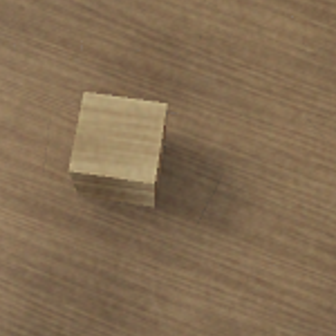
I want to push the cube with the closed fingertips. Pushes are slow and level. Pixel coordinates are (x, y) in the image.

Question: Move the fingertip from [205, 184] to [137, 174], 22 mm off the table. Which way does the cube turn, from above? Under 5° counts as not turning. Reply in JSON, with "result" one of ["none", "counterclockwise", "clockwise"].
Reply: {"result": "clockwise"}
